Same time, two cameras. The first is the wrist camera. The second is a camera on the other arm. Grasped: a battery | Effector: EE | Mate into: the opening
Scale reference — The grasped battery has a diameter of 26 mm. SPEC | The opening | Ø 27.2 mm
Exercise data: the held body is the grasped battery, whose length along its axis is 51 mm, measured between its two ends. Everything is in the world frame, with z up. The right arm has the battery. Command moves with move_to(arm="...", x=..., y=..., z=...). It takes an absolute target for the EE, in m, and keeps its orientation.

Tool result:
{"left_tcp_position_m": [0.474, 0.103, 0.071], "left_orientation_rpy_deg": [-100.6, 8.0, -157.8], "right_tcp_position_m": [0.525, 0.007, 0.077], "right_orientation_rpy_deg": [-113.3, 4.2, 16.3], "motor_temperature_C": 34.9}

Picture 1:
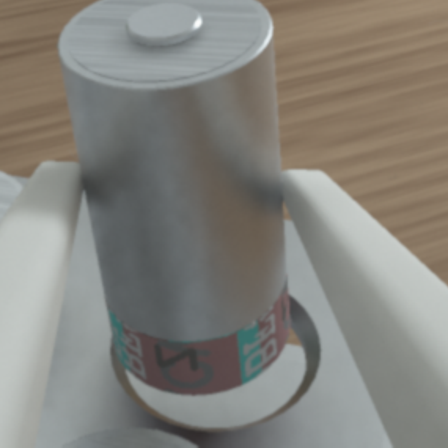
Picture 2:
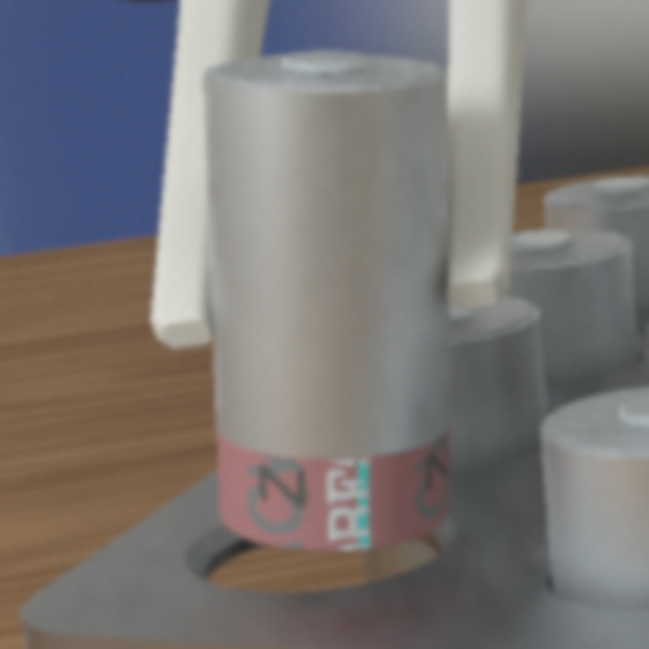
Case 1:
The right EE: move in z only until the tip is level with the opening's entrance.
move_to(arm="right", x=0.525, y=0.007, z=0.074)
